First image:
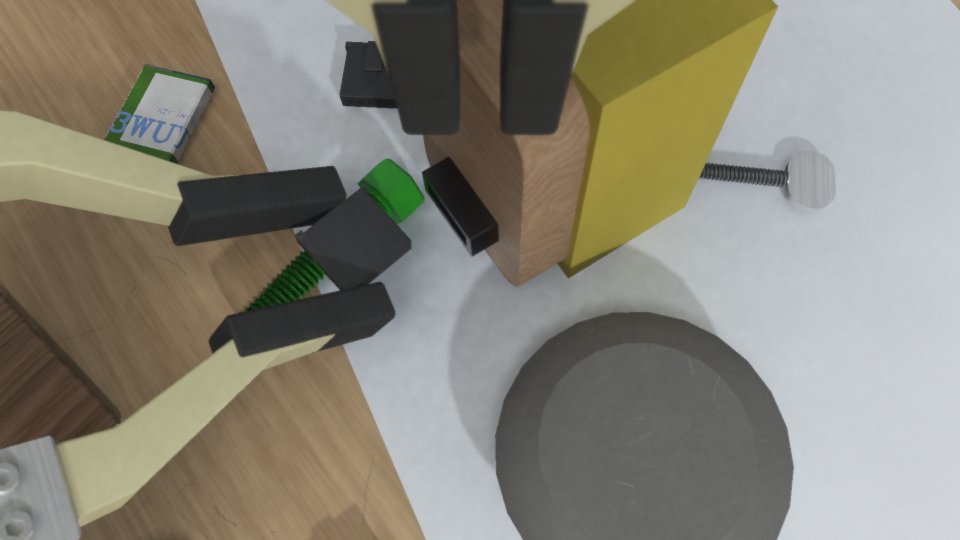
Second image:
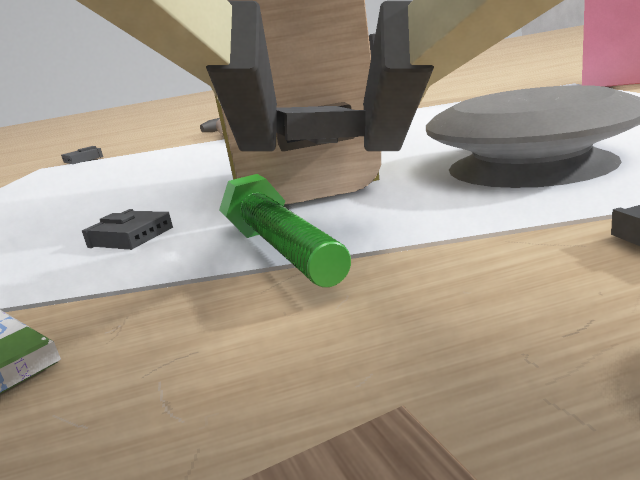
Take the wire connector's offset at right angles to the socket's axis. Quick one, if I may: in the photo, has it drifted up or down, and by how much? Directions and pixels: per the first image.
Up, 6.5 mm
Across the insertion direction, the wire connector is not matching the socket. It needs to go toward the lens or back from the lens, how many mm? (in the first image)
Back from the lens, 2.9 mm.
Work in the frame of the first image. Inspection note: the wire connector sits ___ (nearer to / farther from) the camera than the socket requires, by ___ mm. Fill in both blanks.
Nearer to, 2.9 mm
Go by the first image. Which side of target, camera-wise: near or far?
Near.
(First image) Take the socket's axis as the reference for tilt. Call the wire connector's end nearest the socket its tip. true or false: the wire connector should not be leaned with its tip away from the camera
true
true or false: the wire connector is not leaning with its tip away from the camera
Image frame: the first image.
false
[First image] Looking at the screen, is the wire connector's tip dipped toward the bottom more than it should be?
No
